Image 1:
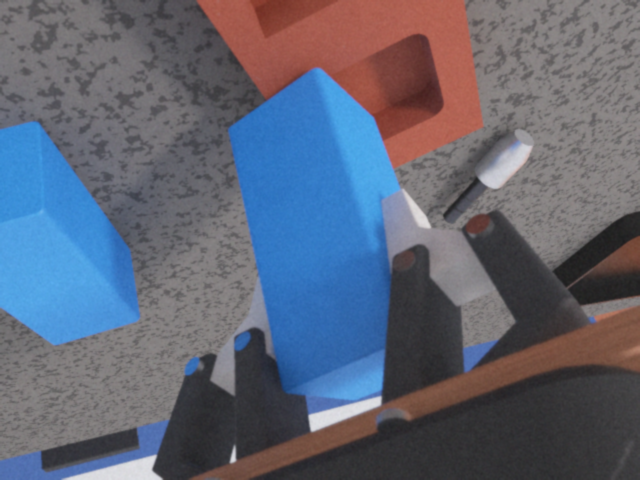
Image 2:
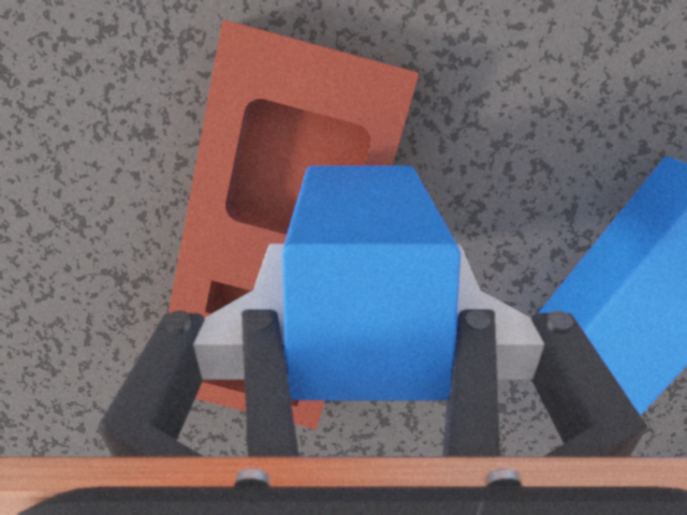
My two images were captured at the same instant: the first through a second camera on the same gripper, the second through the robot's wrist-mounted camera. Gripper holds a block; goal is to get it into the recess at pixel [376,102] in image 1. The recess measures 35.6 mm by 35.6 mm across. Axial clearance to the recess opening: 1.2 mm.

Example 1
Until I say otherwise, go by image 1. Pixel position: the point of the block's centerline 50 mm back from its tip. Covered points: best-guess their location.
[352, 290]

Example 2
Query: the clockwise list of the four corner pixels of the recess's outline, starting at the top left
[295, 92], [425, 27], [446, 110], [338, 162]

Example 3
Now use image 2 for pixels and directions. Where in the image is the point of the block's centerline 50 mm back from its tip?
[366, 284]

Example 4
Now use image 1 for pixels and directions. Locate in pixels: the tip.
[303, 123]

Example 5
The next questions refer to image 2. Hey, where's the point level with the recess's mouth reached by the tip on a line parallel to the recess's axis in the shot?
[360, 216]

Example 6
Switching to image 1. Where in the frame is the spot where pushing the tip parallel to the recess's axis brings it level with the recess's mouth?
[302, 120]

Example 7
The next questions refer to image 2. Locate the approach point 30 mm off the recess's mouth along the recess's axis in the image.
[279, 199]

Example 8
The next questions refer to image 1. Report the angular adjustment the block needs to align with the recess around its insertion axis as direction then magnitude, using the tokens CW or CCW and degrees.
CW 15

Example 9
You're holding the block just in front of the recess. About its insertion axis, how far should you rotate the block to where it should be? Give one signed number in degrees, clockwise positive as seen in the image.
+15°

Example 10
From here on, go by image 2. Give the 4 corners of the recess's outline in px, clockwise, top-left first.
[247, 94], [375, 128], [342, 249], [222, 217]

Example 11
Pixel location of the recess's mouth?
[296, 174]

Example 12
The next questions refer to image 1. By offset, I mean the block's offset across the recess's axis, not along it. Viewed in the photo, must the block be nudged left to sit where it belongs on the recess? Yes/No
No

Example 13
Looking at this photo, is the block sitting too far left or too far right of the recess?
It's sitting too far left.

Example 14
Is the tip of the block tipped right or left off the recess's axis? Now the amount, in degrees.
right, 3°

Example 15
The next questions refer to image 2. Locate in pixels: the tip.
[359, 217]

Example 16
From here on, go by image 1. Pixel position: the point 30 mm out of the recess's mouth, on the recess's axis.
[417, 188]

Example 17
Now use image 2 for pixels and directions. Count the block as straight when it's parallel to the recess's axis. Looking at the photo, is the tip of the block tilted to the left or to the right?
To the left.

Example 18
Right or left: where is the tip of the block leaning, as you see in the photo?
left

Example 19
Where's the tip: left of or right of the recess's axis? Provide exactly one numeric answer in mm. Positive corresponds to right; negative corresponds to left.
17.9
